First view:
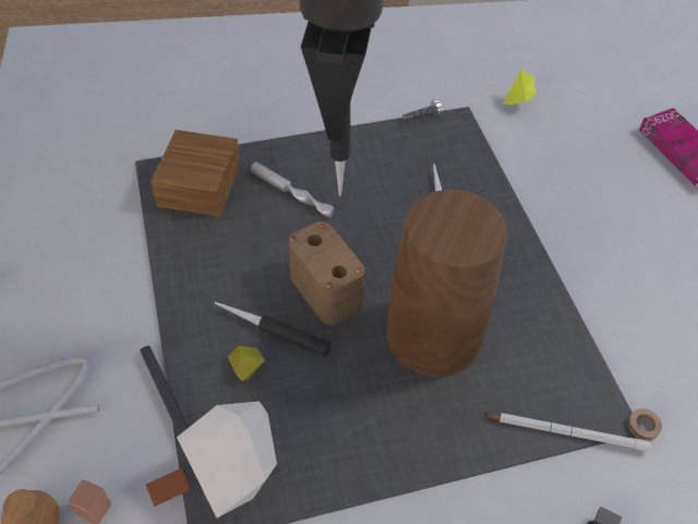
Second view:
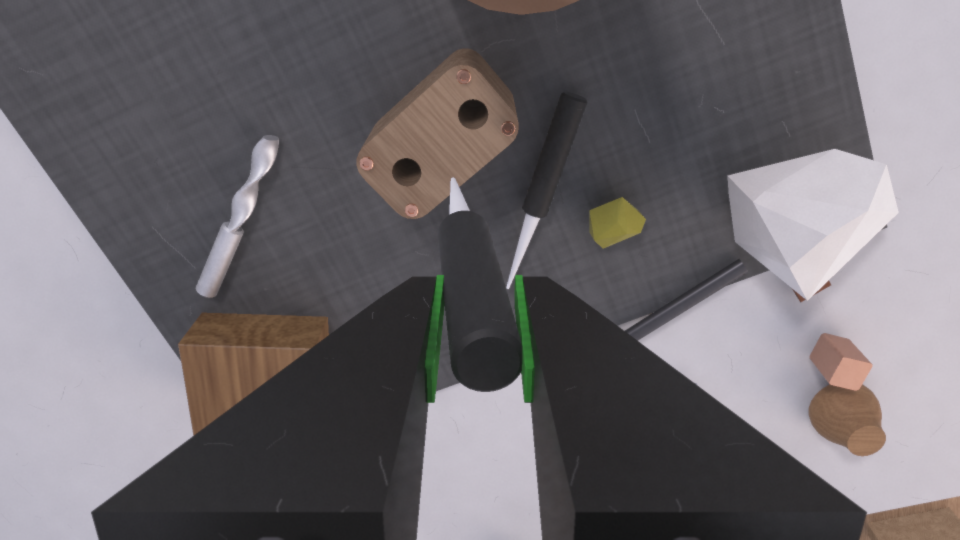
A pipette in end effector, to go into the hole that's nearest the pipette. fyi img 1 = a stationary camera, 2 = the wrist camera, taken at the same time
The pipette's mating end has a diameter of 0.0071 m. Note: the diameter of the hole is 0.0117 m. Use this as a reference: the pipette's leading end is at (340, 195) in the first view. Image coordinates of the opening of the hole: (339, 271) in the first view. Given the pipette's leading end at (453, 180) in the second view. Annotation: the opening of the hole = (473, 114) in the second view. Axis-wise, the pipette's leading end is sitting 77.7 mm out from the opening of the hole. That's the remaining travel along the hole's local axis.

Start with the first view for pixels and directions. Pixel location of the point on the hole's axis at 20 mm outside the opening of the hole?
(339, 255)
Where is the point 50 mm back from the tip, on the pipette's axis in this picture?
(340, 145)
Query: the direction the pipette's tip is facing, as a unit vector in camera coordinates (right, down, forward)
[-0.01, 0.54, 0.84]
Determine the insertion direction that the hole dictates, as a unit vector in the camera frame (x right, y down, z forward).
[-0.03, 0.61, 0.79]
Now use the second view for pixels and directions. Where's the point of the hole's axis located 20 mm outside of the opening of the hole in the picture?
(472, 126)
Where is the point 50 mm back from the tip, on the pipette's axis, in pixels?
(466, 248)
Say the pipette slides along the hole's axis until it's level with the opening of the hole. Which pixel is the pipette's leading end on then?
(460, 118)
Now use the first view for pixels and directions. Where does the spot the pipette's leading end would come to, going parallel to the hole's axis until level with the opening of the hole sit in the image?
(338, 266)
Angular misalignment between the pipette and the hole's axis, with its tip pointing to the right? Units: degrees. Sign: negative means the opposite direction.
1
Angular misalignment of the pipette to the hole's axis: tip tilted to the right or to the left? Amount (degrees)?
right, 1°
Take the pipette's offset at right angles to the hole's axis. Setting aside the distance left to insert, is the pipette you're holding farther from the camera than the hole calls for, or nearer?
Farther
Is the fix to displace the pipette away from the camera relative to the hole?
No
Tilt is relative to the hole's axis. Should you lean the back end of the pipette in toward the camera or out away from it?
away
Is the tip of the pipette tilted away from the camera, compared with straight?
Yes
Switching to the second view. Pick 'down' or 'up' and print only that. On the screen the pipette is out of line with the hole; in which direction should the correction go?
up
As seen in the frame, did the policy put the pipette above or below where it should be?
Below
